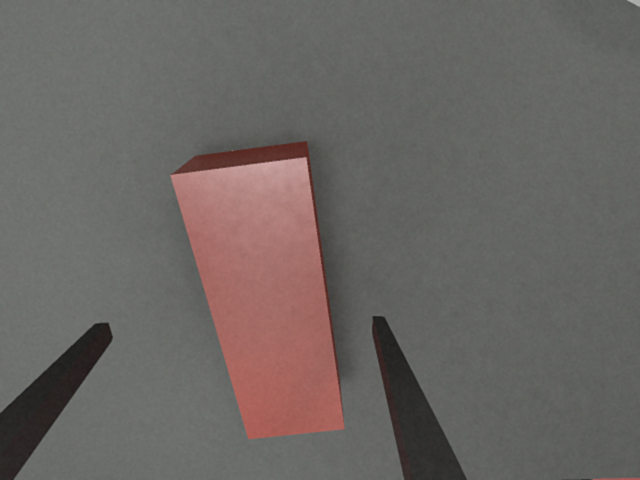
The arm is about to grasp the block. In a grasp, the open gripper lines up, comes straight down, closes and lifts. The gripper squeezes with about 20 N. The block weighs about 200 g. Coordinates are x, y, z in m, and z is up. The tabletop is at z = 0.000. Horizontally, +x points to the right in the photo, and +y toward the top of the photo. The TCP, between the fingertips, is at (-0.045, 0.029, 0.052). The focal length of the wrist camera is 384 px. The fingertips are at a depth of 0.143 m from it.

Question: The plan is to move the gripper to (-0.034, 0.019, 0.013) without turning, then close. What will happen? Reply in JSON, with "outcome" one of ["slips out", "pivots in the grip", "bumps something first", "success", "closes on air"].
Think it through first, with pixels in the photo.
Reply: Open fingertips: (178, 295) and (383, 290)
Their height above the table: 0.013 m
Way in: clear.
The fingers overlap it by 0.019 m from their tips.
Width at the pads: 0.049 m
Once gripped, the pads press on it about 5° from head-on.
Weight: about 200 g
Center of mass: (275, 302), 0.004 m horizontally from the middle of where it's gripped
The pads can hold that.
Answer: {"outcome": "success"}
